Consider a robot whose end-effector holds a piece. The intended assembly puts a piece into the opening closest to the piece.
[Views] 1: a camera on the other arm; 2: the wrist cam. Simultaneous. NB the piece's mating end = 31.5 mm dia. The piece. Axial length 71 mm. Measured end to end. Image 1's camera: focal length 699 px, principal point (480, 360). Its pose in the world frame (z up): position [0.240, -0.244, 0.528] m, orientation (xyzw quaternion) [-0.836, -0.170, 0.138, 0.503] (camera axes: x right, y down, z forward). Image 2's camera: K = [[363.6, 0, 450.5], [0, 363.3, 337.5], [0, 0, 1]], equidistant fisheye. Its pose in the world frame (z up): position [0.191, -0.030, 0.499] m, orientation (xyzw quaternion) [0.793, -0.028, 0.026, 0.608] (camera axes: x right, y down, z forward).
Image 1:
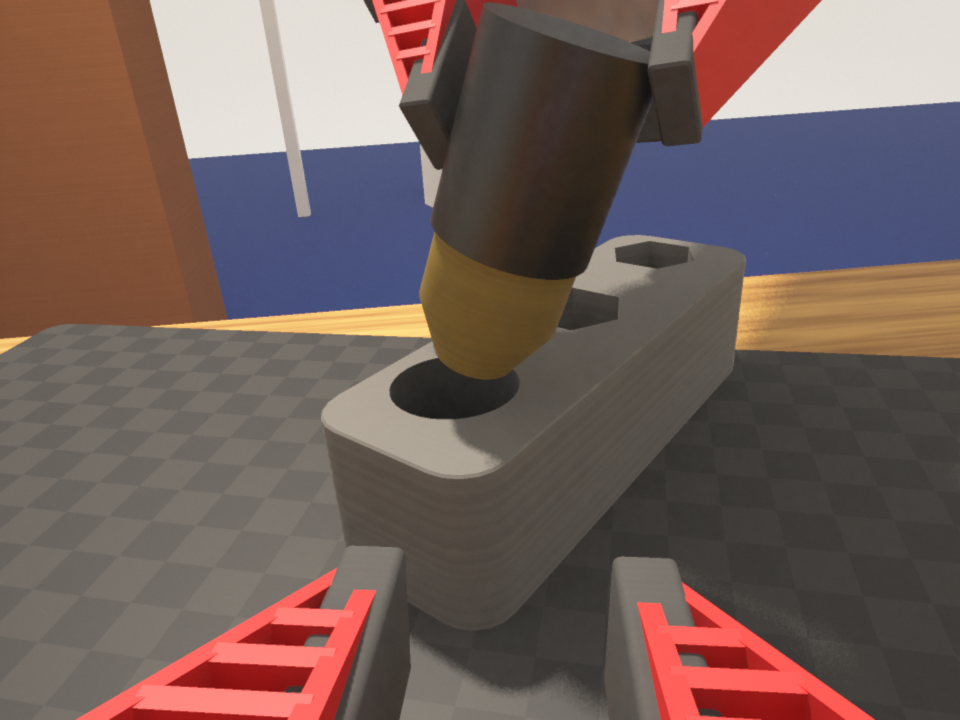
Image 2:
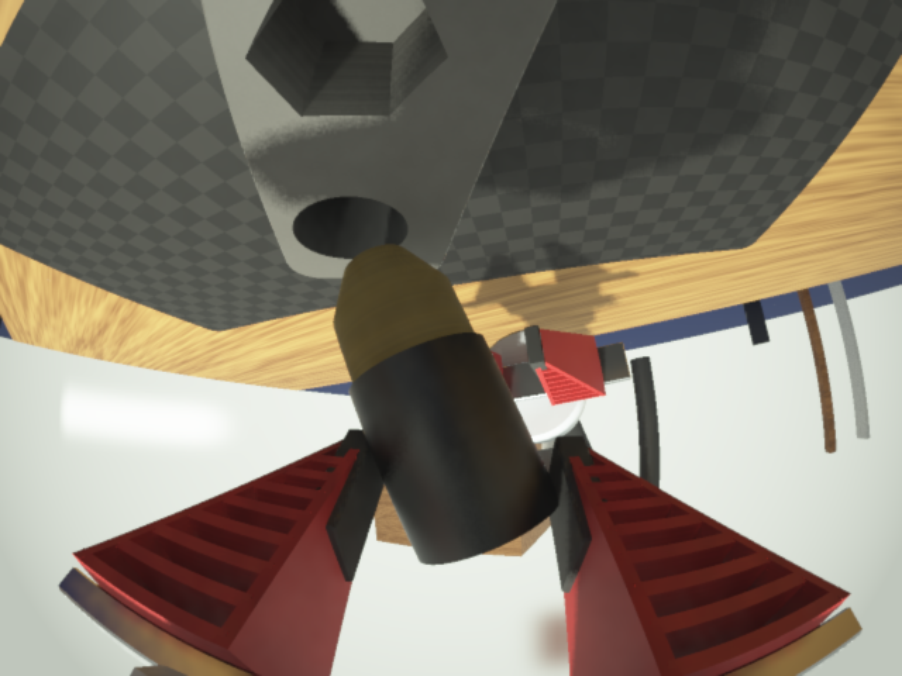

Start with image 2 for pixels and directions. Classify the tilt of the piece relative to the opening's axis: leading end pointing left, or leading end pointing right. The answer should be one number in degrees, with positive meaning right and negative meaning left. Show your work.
Leading end at (376, 266)
50 mm back along its center line: (451, 446)
If it were straight, that would be at (383, 462)
The difference has a component of 66.1 px right
At about 4.31 px/mm, that's 66.1 / 4.31 = 15.3 mm
Its back end leans asin(15.3 / 50) = 18° that way, so its leading end points left
Answer: -18
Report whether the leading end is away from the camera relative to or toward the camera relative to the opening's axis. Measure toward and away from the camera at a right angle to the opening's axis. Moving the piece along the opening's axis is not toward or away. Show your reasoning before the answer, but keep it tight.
Image 2: leading end at (376, 266), opening at (350, 231)
Image 1: leading end at (473, 355), opening at (454, 384)
Let g be the gap along the axis, d the offset away from image 2's camera, and s the offset to the right in image 2
s ≈ 7.6 mm
In image 2 it looks 9.1 mm out along the axis: 0.85 g + 0.53 d - 0.02 s = 9.1
In image 1 it looks 6.4 mm out along the axis: 0.87 g - 0.35 d - 0.33 s = 6.4
Solving: g = 10.5 mm, d = 0.6 mm
Answer: Away
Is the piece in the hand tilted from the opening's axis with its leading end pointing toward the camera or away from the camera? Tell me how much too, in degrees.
8 degrees away
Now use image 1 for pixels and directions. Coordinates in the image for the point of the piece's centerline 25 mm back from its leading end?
(503, 260)
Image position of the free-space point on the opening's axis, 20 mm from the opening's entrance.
(448, 309)
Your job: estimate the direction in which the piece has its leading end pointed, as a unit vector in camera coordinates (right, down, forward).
[-0.26, 0.81, 0.52]
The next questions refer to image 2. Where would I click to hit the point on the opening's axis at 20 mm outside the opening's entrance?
(347, 298)
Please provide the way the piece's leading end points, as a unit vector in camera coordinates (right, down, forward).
[-0.40, -0.87, 0.29]
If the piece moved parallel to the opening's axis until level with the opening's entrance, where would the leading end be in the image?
(377, 233)
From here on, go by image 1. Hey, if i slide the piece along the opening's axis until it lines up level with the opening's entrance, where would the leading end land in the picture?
(476, 394)
